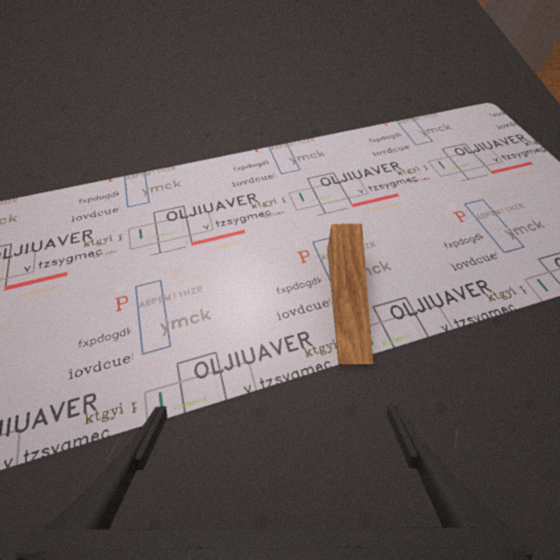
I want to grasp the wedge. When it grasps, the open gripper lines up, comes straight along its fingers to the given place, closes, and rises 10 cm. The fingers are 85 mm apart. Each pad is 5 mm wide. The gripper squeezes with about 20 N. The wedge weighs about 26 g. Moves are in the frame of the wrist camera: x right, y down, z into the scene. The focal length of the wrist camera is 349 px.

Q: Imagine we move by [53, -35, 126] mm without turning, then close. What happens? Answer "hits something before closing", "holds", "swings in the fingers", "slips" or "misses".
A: holds

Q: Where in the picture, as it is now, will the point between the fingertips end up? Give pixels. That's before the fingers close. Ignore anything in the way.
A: [349, 300]

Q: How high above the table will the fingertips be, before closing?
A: 8 mm
